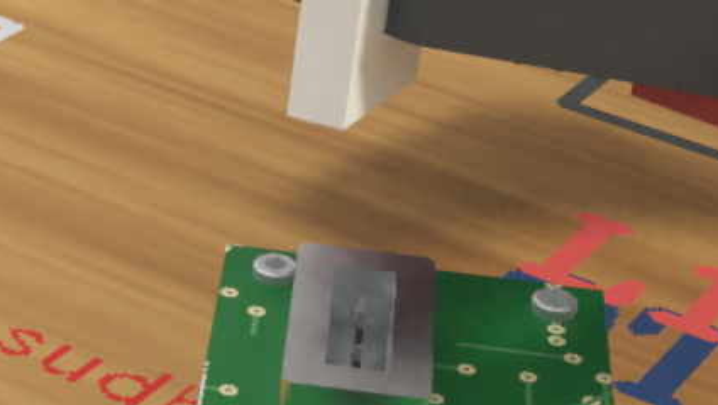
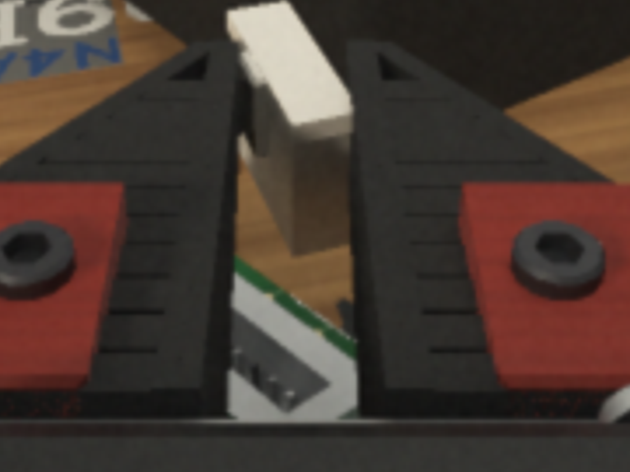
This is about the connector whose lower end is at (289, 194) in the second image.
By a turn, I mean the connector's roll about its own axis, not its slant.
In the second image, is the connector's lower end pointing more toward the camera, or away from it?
away
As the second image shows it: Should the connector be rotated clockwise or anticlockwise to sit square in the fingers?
clockwise
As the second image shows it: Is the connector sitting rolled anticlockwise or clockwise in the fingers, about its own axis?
anticlockwise
